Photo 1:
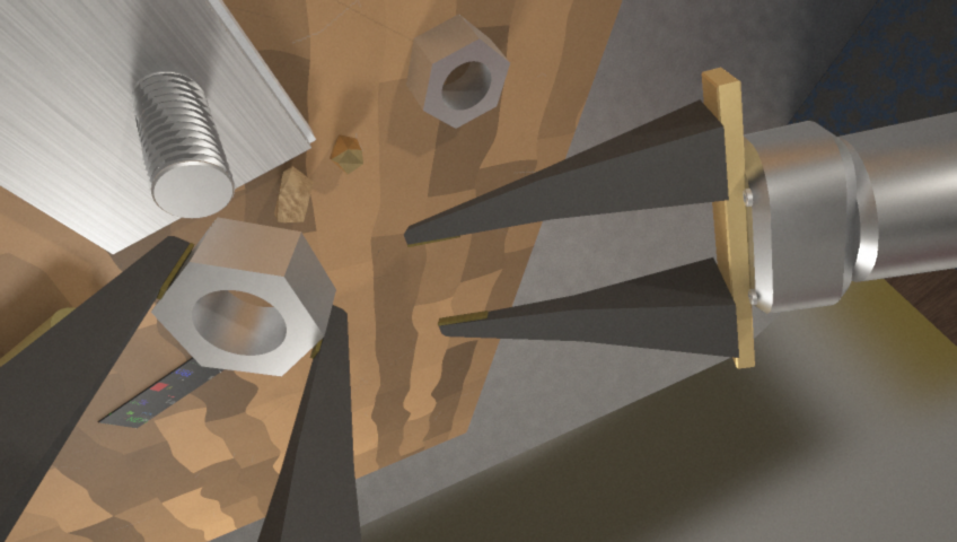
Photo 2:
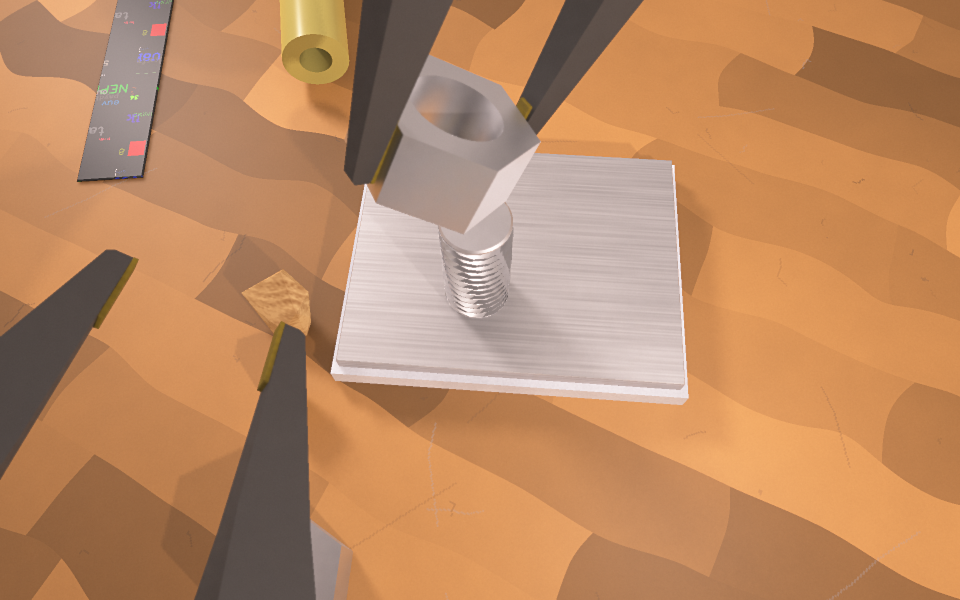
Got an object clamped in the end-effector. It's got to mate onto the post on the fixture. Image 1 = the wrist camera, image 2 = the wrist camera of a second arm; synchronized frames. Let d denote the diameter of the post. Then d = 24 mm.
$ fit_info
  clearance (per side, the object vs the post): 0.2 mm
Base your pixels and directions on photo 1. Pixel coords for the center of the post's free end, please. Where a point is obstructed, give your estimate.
(194, 192)

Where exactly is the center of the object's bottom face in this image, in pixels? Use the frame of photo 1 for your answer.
(260, 277)

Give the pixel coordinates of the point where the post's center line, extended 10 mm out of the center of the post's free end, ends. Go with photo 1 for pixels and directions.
(200, 214)

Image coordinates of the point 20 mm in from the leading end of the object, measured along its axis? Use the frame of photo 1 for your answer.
(240, 323)

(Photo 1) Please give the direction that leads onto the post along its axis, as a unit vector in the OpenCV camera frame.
[-0.44, -0.75, 0.49]

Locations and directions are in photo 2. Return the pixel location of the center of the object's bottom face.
(427, 172)

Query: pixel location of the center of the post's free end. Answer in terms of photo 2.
(475, 219)

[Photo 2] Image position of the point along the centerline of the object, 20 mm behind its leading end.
(456, 108)

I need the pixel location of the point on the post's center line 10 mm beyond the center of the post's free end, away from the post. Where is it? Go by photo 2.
(475, 201)

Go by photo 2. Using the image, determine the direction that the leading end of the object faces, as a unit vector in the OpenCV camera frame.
[-0.40, 0.63, 0.67]

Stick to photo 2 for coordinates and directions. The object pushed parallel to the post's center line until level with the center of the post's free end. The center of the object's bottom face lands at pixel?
(435, 237)

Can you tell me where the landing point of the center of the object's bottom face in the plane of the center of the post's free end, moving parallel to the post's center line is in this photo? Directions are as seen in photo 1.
(237, 202)

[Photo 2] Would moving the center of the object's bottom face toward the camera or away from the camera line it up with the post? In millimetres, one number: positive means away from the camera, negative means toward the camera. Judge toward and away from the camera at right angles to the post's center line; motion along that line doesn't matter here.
5.2

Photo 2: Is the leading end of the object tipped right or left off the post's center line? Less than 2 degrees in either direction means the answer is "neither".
Left

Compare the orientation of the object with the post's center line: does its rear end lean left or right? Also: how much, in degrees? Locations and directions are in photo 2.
Right, 25 degrees

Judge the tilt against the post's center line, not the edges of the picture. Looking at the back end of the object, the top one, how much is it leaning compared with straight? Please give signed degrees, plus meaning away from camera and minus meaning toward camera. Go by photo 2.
+15°
